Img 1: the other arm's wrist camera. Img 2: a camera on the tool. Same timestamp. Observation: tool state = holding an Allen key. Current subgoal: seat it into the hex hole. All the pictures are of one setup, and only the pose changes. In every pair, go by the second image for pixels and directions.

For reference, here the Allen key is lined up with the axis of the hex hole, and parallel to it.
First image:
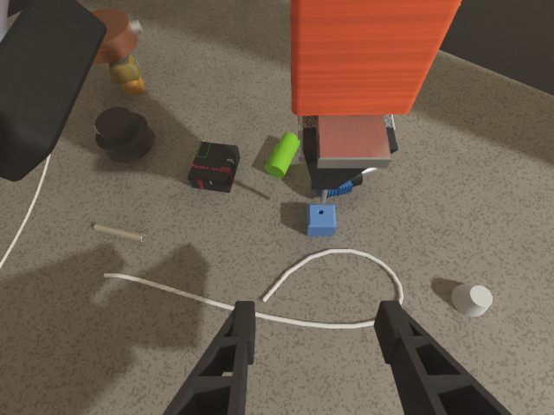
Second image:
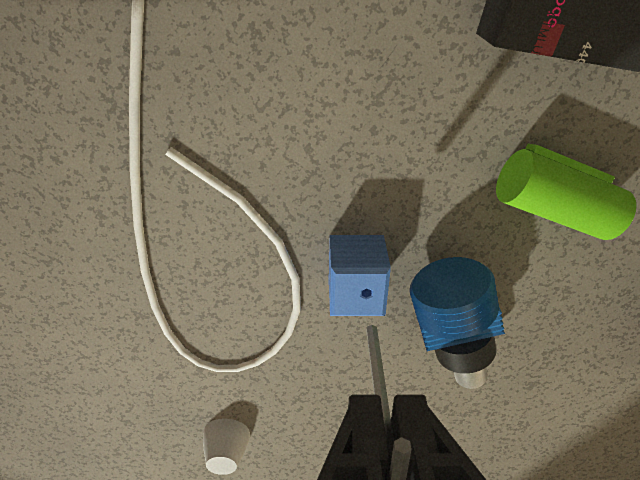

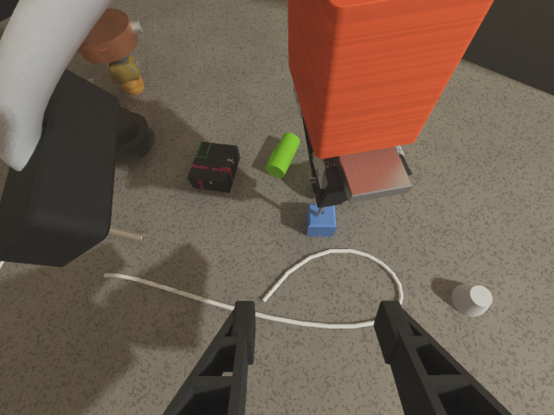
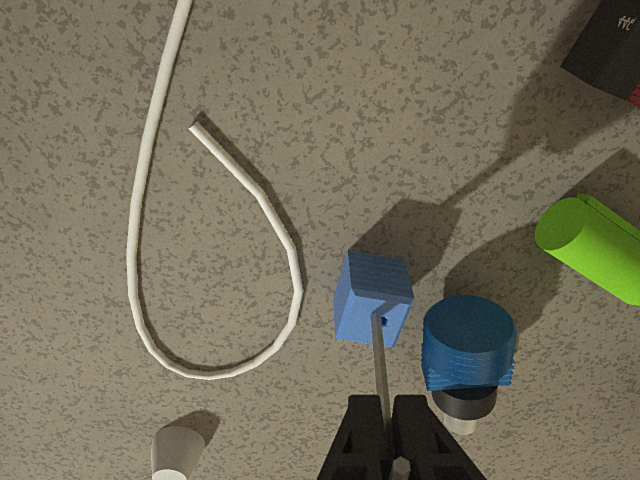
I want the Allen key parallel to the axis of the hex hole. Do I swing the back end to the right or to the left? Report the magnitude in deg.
2.7° right
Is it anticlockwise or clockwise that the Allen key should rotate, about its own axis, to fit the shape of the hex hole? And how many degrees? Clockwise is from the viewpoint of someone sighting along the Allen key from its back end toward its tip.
11.7° clockwise
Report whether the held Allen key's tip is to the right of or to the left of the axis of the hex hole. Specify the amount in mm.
1.9 mm left
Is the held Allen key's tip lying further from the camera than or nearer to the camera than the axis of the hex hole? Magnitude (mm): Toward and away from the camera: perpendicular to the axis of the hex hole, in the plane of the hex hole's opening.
3.4 mm nearer
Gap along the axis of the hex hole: 0.4 mm

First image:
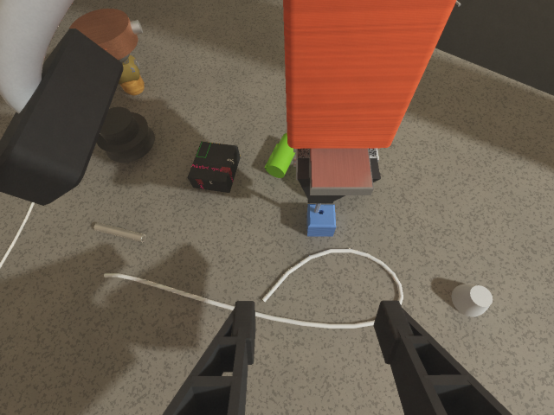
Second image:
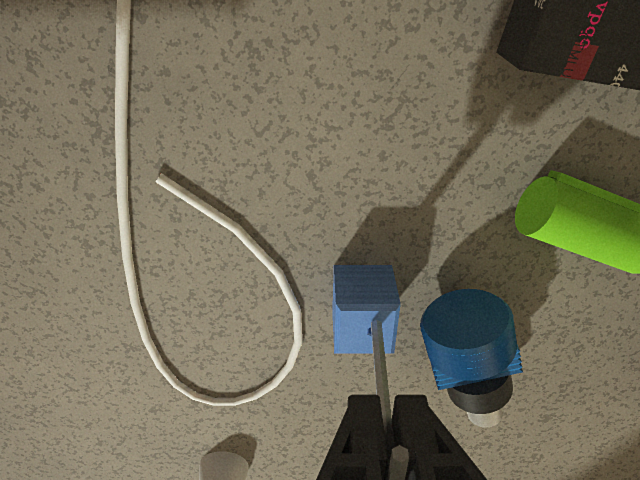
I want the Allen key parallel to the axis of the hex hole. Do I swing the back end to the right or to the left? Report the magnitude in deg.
2.4° right
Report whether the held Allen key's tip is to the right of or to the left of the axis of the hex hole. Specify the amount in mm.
1.0 mm right
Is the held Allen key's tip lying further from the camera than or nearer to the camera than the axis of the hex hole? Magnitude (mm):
3.7 mm nearer
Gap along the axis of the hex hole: 0.3 mm

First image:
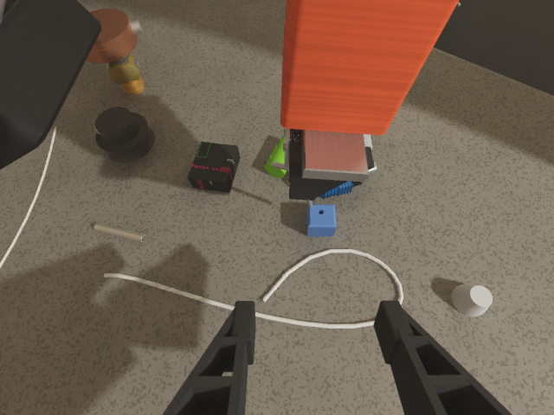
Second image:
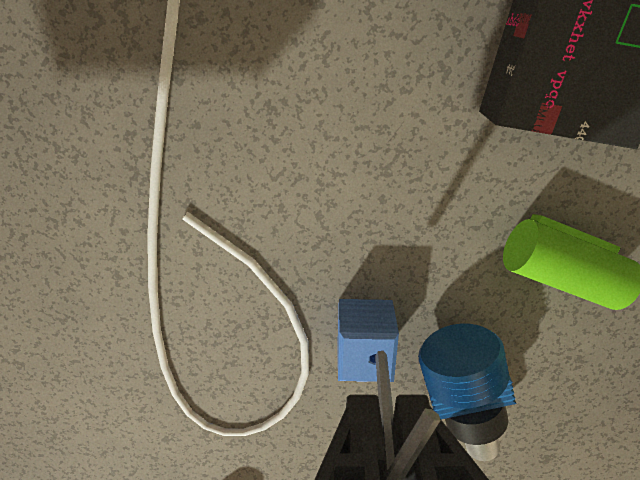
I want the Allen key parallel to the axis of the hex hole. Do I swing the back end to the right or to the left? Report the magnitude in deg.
1.3° right
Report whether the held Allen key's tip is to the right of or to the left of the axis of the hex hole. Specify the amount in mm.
2.3 mm right
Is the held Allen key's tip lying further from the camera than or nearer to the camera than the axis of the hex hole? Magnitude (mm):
8.3 mm nearer
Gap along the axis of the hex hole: 7.8 mm

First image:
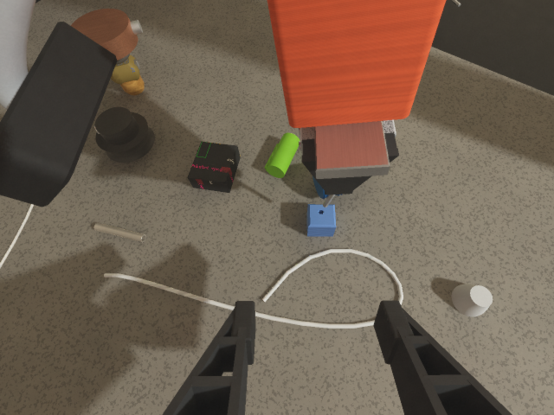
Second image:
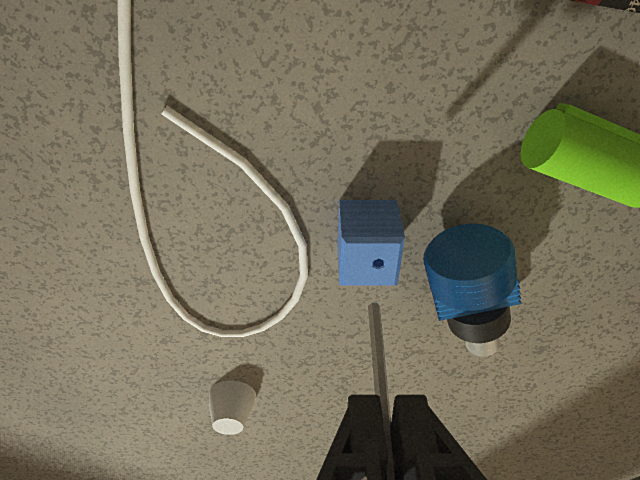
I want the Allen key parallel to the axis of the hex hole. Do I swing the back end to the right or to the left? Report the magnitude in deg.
2.0° right
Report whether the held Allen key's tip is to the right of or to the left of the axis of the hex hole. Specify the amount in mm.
3.3 mm left
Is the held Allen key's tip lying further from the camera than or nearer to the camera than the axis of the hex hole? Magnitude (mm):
1.0 mm further
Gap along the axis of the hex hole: 17.4 mm

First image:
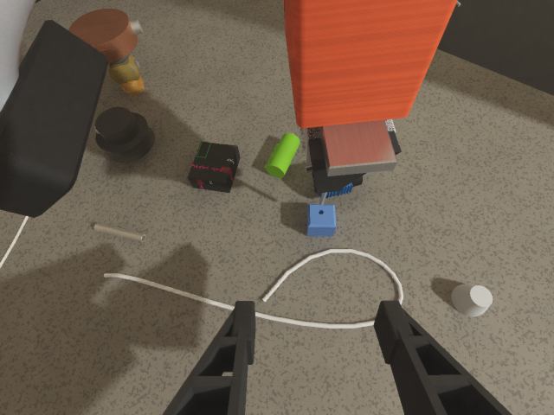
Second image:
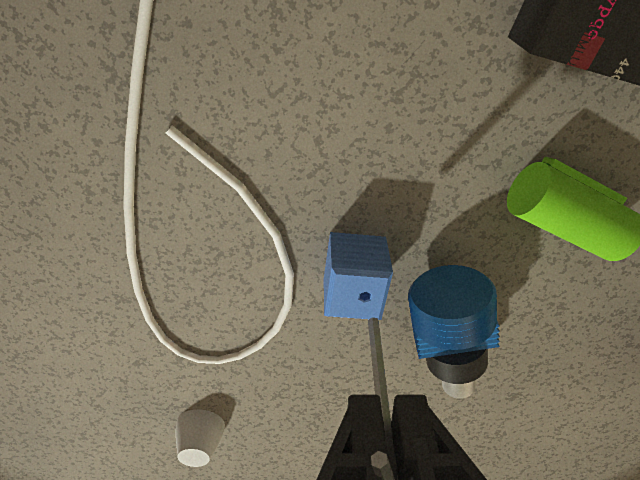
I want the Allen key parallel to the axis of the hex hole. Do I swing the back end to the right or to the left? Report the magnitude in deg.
1.0° right
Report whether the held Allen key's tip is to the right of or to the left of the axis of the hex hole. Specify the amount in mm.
1.6 mm right
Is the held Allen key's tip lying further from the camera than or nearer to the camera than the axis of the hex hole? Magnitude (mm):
0.3 mm nearer
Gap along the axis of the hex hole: 12.0 mm
